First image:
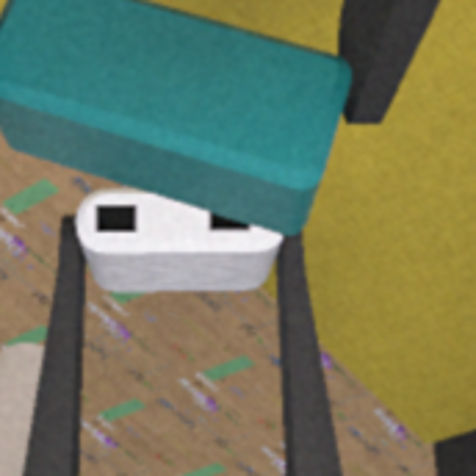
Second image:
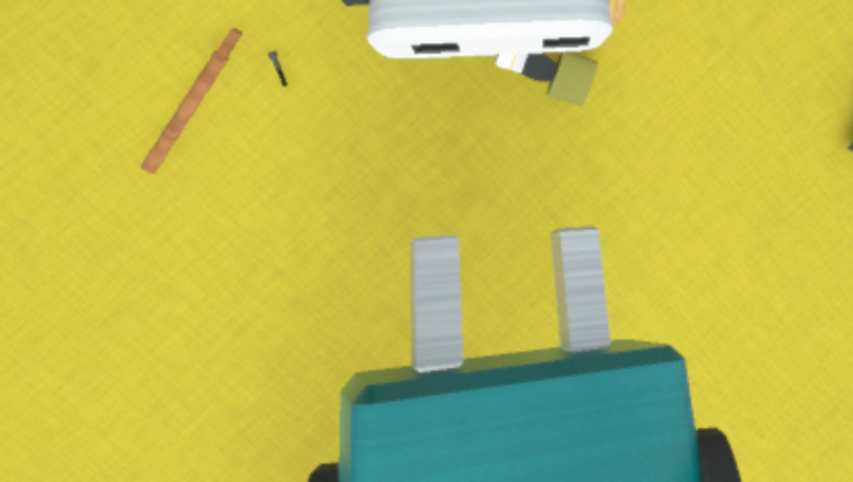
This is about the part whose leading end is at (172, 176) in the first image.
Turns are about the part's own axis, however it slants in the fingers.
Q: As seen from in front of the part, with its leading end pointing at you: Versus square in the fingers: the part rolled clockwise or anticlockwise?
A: Anticlockwise
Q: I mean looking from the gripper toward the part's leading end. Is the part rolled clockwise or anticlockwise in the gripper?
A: Clockwise
